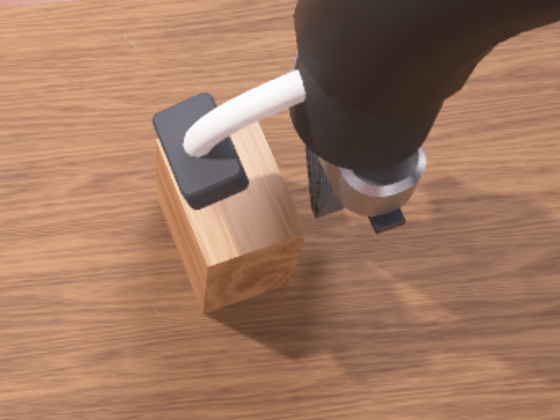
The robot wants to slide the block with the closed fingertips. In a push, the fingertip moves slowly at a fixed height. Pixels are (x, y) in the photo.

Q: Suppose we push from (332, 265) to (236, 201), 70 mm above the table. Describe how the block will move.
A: It slides along with almost no turn.
